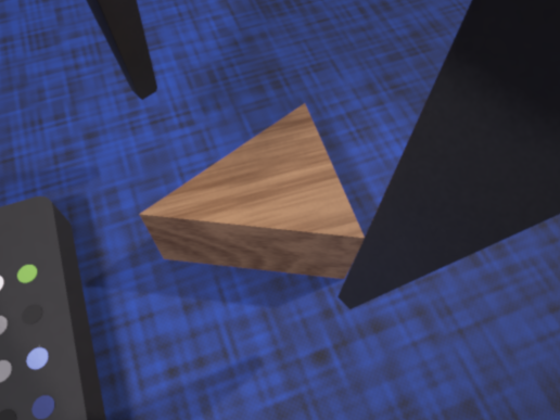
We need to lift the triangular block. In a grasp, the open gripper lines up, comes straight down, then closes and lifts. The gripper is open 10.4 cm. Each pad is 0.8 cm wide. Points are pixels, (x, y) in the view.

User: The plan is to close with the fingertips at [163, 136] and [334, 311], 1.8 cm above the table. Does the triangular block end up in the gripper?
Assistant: Yes
